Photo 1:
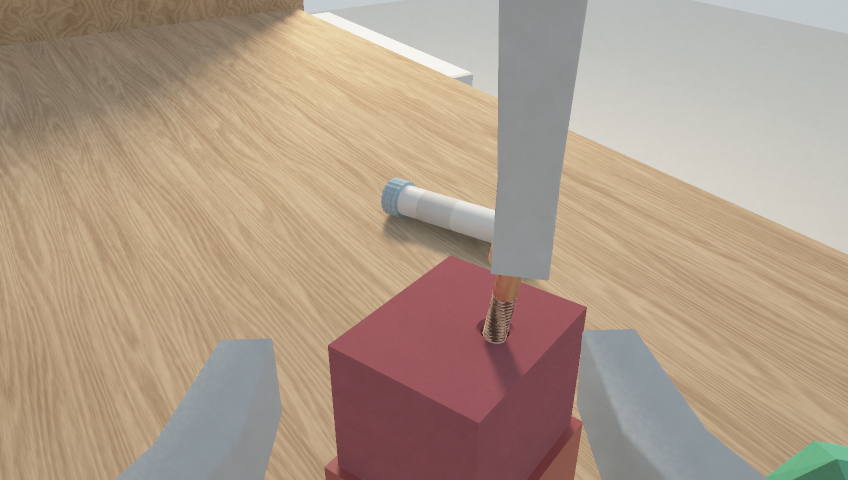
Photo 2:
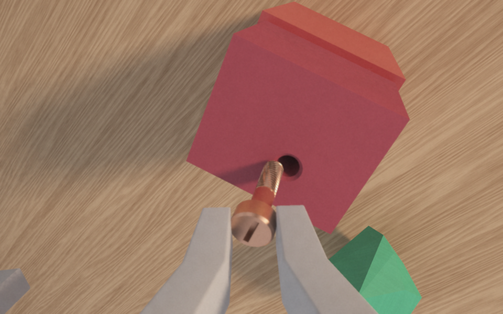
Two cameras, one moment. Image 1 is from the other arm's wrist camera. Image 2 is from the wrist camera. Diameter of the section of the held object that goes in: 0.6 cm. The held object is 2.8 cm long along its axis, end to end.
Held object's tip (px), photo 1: x=494, y=336
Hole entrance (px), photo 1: x=495, y=328
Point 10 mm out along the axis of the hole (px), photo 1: x=497, y=295
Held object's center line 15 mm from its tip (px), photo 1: x=506, y=287
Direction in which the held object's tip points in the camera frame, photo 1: [-0.14, 0.83, 0.53]
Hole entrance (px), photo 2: x=287, y=167
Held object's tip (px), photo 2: x=273, y=168
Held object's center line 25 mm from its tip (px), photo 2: x=253, y=224
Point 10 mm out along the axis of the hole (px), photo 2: x=281, y=183
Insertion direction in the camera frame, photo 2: [0.25, -0.41, 0.88]
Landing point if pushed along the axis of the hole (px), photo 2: x=274, y=167
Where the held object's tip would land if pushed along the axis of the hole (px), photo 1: x=494, y=338

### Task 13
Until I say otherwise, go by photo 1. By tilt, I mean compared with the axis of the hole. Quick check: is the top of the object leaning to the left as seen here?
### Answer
No.

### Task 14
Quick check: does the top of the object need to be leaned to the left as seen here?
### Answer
Yes.

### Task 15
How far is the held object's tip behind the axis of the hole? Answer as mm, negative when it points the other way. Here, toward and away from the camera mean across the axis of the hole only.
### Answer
-4

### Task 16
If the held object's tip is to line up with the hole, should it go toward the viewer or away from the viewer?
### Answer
Away

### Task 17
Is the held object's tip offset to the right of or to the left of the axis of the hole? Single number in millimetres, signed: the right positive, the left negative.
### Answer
0
